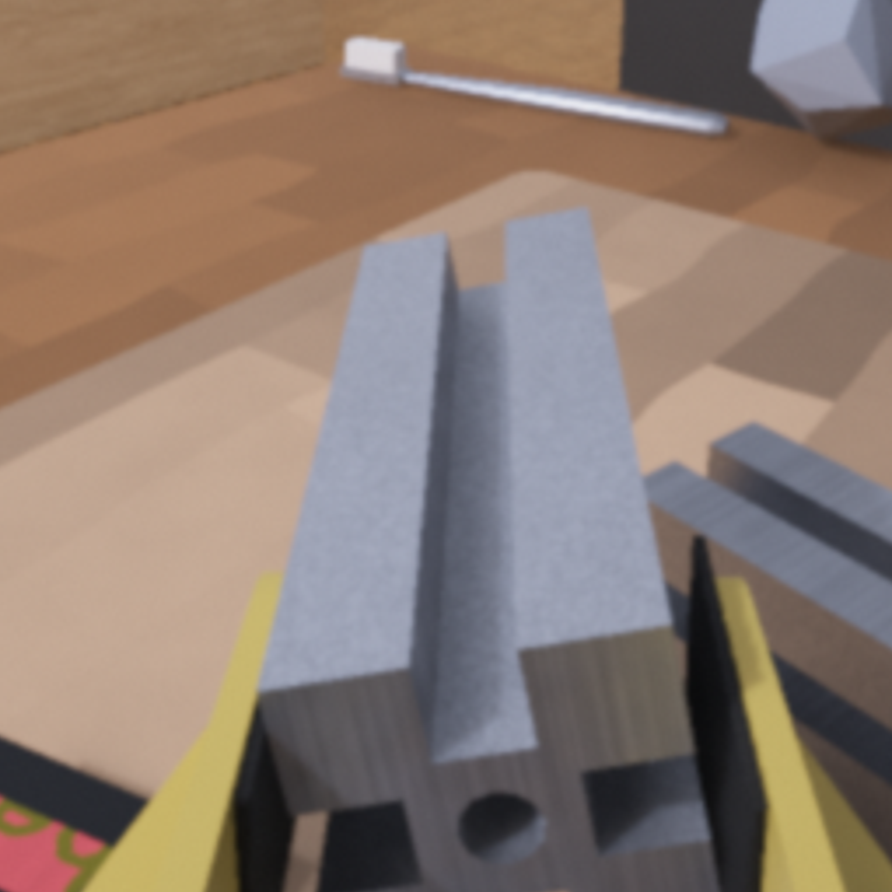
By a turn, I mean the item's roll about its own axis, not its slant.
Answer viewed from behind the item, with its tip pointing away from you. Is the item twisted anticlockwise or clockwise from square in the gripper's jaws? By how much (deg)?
anticlockwise, 11°

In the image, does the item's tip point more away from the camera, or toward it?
away

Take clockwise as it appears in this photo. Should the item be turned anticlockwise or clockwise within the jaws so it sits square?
clockwise

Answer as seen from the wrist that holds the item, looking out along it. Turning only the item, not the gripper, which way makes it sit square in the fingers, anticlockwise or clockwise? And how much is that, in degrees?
clockwise, 11°
